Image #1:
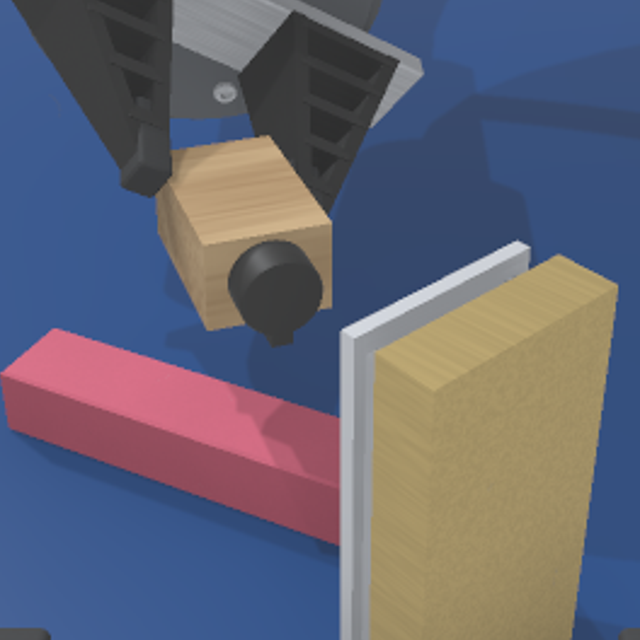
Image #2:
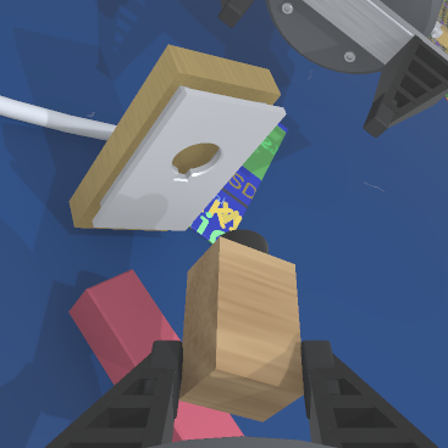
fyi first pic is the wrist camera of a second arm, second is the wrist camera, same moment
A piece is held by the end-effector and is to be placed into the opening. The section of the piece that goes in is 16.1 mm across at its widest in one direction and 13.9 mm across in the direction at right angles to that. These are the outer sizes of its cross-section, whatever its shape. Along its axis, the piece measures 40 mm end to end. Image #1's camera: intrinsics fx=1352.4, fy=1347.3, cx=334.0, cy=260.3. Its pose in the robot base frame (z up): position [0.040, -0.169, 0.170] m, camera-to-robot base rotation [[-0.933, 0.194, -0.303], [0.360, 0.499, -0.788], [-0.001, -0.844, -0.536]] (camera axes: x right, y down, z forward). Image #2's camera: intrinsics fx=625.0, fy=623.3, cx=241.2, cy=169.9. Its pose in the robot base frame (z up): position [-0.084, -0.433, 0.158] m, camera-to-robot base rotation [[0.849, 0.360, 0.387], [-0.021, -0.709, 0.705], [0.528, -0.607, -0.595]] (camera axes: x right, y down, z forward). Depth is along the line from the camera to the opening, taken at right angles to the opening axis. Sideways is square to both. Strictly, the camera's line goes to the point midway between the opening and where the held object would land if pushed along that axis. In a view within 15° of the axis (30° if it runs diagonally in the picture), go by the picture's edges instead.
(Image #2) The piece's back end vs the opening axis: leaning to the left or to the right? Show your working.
Tip at (241, 245)
30 mm back along its center line: (240, 353)
If it were straight, that would be at (281, 357)
The difference has a component of 36.9 px to the left
At about 4.45 px/mm, that's 36.9 / 4.45 = 8.3 mm
Its back end leans asin(8.3 / 30) = 16° that way, so its tip points to the right
Answer: Left
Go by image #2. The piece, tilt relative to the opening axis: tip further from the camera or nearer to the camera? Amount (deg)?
14° further
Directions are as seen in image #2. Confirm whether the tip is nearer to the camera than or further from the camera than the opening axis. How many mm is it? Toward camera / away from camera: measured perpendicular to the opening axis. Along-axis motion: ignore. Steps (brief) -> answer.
Image #2: tip at (241, 245), opening at (197, 160)
Image #1: tip at (282, 299), opening at (425, 422)
Let g be the gap along the axis, d the offset away from image #2's camera, and s the offset to the right in image #2
s ≈ 3.3 mm
In image #2 it looks 24.3 mm out along the axis: 0.83 g + 0.56 d - 0.01 s = 24.3
In image #1 it looks -3.3 mm across the axis (down is positive): 0.99 d + 0.11 s = -3.3
Solving: g = 31.8 mm, d = -3.7 mm
Answer: 3.7 mm nearer
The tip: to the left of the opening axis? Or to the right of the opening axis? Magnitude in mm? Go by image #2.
3.3 mm right
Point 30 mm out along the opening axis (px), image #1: (291, 331)
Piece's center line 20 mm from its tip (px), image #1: (245, 238)
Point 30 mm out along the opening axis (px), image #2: (228, 249)
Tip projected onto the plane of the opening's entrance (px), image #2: (205, 149)
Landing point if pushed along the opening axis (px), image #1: (427, 394)
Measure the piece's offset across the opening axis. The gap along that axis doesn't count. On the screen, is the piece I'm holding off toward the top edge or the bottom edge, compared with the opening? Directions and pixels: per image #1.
top
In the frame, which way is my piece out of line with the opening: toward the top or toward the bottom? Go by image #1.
top
